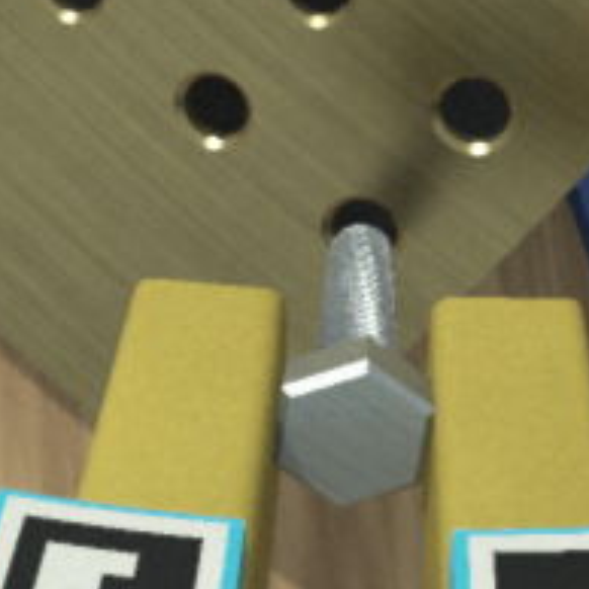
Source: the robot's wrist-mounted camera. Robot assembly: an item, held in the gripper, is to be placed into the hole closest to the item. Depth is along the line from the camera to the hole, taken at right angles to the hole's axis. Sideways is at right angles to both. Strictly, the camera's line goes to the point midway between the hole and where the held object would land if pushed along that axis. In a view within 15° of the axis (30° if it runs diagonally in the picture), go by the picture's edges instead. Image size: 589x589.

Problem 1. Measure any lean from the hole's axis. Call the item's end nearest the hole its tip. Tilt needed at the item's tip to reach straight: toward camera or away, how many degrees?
Toward, 16°
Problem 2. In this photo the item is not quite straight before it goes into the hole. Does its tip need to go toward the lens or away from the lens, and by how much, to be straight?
Toward the lens, 16°
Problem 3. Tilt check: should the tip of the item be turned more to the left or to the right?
right
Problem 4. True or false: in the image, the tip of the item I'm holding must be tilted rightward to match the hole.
True
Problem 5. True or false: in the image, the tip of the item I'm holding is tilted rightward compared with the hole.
False
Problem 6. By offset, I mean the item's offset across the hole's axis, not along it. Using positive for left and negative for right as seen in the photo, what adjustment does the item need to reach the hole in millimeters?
+1 mm
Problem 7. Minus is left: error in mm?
1 mm
